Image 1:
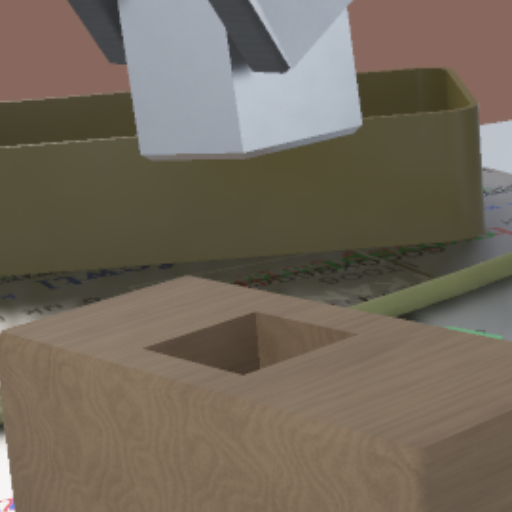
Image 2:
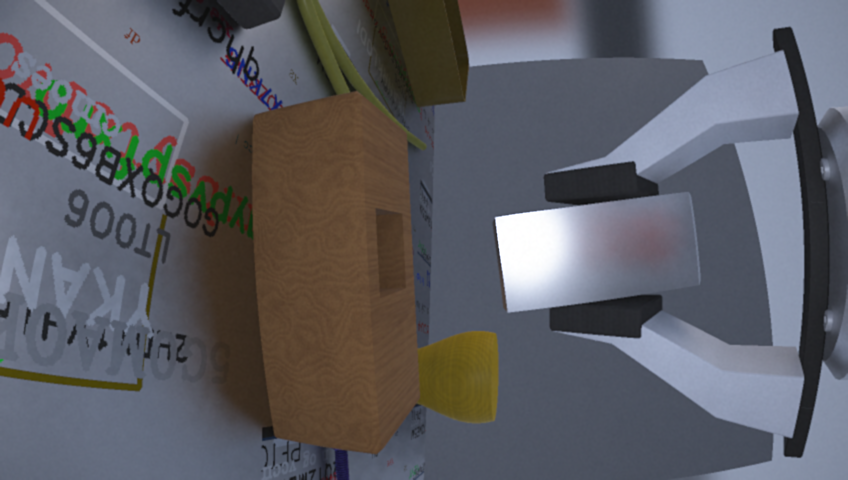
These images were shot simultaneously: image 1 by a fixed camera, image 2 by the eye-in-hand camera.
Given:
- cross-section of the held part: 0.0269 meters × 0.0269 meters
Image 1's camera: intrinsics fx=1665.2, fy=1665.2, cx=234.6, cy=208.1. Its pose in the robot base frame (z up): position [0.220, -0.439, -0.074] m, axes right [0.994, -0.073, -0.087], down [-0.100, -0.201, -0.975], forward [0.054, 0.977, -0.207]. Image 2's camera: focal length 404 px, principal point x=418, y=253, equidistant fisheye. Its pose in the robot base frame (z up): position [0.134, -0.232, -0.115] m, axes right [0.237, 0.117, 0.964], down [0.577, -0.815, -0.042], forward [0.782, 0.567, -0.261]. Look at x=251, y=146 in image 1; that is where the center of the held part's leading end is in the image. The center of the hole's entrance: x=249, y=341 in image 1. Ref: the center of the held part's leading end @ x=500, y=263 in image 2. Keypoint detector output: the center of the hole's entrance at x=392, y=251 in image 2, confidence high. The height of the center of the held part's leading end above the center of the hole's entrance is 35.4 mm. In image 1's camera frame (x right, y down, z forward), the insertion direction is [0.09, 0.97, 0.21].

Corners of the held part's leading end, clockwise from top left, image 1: x=151, y=160, x=257, y=136, x=353, y=133, x=245, y=158
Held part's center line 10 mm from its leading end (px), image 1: x=243, y=88
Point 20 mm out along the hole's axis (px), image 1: x=239, y=231
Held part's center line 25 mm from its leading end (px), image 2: x=578, y=252
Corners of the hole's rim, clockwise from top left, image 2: x=375, y=207, x=402, y=213, x=406, y=288, x=380, y=298
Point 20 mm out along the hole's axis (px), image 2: x=451, y=249
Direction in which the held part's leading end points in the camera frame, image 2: [-0.96, 0.13, 0.26]
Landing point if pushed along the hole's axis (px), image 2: x=392, y=267
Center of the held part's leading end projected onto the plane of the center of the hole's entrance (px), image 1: x=268, y=346
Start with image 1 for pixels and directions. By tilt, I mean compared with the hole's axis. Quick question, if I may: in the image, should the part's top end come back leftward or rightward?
It should come back 3° rightward.
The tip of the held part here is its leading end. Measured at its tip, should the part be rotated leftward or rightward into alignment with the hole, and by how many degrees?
Leftward, 3°
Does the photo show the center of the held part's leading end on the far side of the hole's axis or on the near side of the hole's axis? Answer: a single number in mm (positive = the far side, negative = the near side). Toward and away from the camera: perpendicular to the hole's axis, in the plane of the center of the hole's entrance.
-3.9
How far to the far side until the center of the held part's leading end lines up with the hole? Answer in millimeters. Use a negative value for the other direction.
3.9
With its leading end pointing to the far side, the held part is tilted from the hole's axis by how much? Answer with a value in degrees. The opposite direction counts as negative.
-4
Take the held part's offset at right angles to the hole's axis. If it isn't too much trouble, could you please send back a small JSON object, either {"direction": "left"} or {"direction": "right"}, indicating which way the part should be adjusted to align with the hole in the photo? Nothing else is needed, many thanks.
{"direction": "left"}
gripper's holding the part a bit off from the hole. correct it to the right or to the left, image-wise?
to the left
